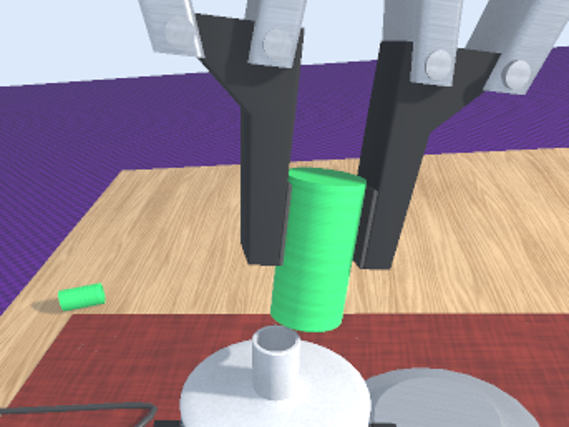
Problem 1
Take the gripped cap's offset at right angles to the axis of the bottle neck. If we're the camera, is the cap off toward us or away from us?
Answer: away from us

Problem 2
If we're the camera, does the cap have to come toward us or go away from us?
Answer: toward us

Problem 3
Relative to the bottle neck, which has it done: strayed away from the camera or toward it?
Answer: away

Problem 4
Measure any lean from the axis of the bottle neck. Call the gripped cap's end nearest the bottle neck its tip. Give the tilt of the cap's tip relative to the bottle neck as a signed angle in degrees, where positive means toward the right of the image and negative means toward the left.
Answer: -5°

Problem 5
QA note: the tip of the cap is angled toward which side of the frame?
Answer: Left

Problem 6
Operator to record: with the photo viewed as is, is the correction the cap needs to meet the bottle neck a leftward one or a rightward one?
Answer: Leftward

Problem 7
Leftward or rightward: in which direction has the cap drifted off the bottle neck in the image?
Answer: Rightward

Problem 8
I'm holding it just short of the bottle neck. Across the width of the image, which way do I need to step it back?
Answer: To the left.

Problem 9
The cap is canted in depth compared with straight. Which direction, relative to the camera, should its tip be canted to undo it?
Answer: Away from the camera

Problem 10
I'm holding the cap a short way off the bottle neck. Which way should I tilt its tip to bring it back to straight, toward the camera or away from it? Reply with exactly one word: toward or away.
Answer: away

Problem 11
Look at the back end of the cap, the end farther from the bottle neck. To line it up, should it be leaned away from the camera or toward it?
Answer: Toward it
